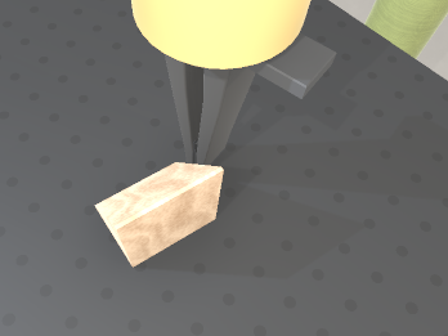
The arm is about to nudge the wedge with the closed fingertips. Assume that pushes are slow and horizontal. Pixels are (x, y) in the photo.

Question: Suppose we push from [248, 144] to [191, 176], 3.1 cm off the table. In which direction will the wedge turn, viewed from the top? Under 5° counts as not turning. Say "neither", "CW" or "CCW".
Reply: neither
